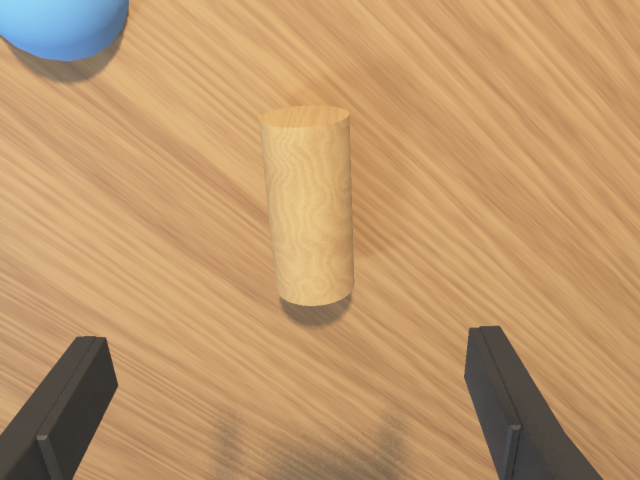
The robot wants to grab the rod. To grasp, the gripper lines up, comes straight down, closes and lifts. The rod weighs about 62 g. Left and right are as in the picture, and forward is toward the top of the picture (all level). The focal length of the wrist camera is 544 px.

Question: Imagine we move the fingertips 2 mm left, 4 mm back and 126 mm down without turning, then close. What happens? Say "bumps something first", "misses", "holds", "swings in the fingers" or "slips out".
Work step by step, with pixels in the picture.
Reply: Open fingertips: (211, 180) and (390, 174)
Their height above the table: 33 mm
Way in: clear.
The fingers overlap it by 6 mm from their tips.
They meet a corner or a slope.
That's too steep for friction to hold.
Answer: slips out
